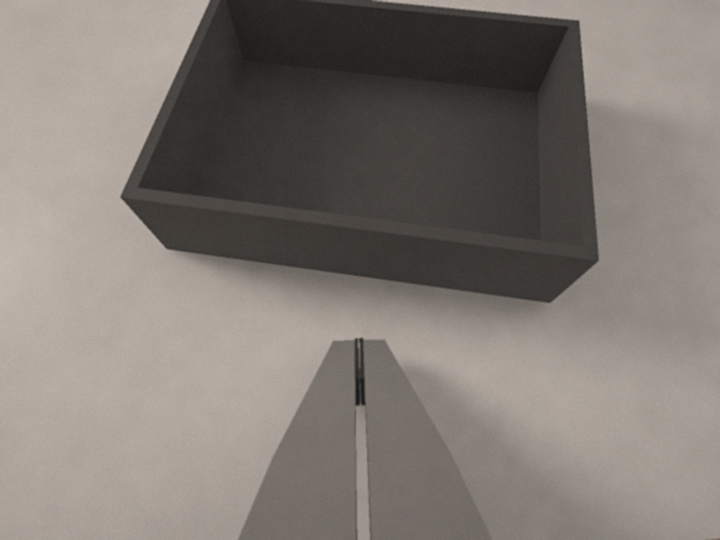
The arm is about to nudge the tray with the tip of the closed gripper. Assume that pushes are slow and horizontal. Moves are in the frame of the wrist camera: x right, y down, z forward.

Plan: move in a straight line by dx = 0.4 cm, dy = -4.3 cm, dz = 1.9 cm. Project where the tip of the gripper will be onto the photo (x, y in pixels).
[369, 224]

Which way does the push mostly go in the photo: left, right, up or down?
up

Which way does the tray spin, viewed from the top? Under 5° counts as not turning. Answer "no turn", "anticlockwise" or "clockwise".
no turn
